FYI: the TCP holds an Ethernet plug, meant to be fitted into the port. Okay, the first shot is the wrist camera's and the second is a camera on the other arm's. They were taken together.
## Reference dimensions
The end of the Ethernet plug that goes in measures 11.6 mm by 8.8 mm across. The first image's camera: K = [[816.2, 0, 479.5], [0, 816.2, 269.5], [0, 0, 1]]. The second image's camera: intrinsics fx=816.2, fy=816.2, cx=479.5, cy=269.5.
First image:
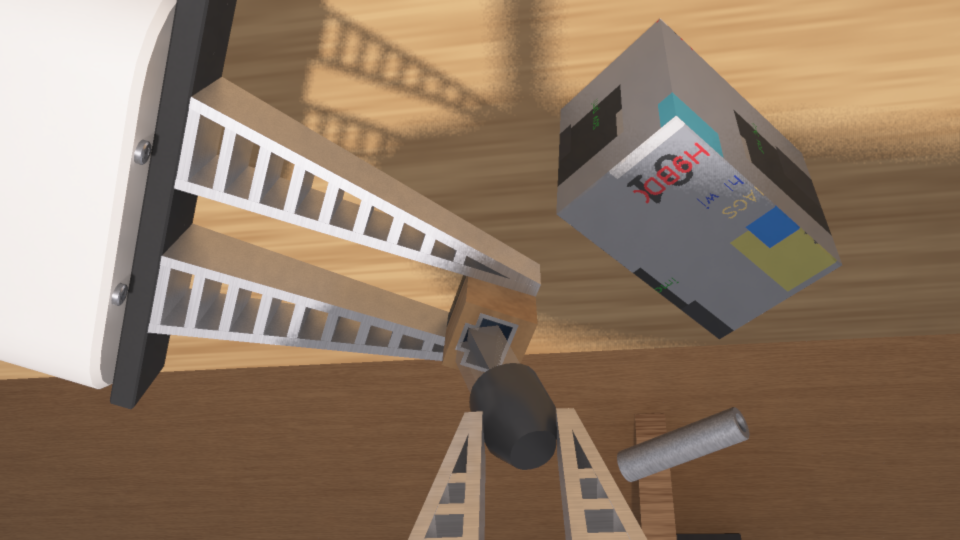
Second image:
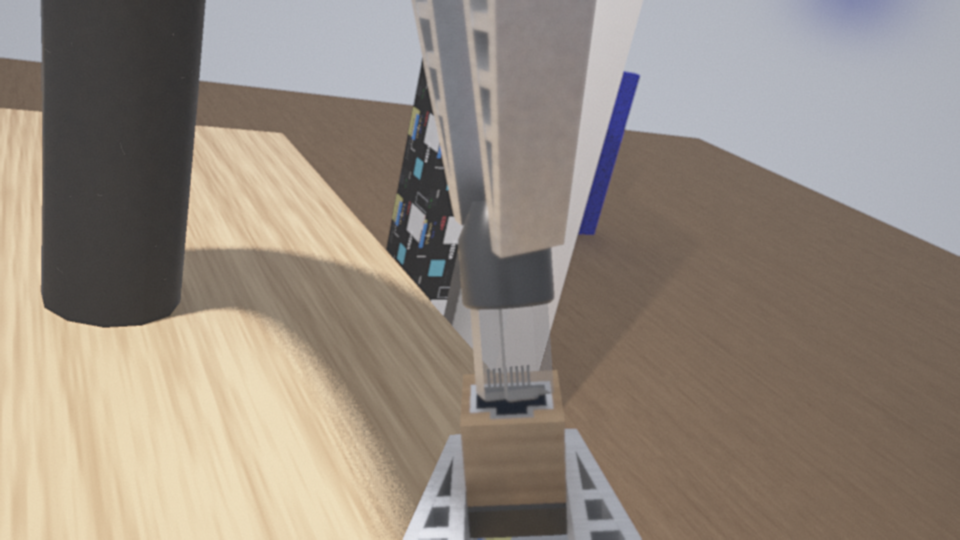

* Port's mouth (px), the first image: [488, 344]
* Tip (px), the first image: [480, 348]
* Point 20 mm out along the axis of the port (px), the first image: [487, 398]
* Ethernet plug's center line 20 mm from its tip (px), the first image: [511, 408]
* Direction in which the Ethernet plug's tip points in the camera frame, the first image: [-0.30, -0.50, 0.81]
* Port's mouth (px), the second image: [511, 396]
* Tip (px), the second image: [514, 393]
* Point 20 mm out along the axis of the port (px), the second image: [505, 289]
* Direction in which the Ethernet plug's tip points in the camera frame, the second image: [0.07, 1.00, 0.06]
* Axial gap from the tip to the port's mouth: 1.6 mm
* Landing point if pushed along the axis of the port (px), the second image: [515, 401]
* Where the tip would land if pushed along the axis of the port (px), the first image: [480, 345]
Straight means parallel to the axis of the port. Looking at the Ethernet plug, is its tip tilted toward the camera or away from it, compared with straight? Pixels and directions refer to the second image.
toward
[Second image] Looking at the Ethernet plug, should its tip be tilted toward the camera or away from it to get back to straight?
away
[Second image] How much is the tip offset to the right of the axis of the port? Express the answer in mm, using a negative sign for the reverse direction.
0.6
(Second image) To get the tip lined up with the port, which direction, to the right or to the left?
Left
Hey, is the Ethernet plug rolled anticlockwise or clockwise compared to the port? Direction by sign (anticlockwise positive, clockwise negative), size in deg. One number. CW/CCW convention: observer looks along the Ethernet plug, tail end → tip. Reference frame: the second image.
15
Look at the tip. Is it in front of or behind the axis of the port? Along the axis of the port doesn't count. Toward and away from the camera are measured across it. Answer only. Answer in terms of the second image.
In front
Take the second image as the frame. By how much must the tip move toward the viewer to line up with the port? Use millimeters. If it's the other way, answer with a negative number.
-1.6
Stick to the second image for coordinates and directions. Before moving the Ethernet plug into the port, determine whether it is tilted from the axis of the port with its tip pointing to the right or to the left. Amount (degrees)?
1° right
